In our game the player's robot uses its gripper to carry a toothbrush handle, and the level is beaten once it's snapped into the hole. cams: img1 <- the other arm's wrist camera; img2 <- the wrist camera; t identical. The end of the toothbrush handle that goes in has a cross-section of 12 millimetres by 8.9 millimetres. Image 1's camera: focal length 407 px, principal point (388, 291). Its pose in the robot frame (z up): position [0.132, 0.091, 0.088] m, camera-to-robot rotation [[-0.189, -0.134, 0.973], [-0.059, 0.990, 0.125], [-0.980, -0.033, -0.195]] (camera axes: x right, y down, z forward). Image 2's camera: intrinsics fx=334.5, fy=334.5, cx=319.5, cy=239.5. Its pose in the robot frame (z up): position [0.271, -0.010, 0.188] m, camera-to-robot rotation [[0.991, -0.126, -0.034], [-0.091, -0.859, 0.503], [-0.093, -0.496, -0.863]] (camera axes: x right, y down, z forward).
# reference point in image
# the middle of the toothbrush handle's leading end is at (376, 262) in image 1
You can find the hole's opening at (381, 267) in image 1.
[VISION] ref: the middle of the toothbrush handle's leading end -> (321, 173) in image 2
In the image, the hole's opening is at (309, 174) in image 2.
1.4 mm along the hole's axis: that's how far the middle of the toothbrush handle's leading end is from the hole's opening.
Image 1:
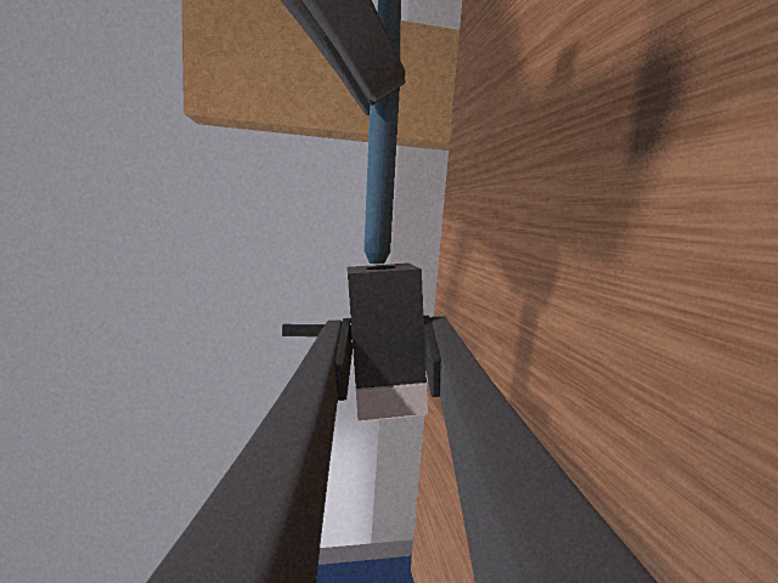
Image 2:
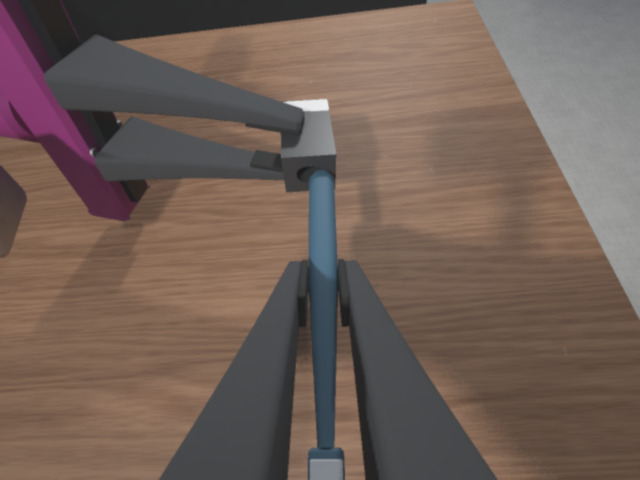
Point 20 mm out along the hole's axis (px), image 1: (377, 206)
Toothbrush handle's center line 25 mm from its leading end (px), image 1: (380, 187)
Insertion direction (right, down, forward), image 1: [0.06, 0.99, 0.15]
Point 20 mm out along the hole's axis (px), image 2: (312, 204)
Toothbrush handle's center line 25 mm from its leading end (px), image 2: (322, 216)
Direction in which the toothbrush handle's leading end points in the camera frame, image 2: [-0.01, -0.86, 0.52]
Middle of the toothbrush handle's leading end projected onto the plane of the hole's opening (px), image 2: (321, 172)
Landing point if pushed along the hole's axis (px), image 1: (376, 266)
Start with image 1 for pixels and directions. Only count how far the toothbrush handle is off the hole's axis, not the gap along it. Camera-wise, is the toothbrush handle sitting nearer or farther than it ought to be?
farther
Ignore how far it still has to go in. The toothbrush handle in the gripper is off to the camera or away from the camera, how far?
Away from the camera, 5.5 mm.
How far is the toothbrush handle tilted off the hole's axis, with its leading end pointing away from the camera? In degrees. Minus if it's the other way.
4
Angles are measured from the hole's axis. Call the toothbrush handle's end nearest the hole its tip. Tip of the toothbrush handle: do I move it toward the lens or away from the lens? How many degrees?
Toward the lens, 4°
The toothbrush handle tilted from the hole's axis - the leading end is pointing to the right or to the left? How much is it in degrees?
6° left
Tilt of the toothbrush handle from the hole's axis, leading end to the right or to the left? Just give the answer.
Left
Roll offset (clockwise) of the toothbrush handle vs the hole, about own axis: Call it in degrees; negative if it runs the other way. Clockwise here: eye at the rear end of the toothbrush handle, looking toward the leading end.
0
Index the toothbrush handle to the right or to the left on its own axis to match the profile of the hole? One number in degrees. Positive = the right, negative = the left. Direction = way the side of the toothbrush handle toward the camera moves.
0
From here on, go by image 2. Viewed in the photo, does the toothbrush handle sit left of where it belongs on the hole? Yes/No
No
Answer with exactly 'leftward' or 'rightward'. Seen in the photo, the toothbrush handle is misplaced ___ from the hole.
rightward
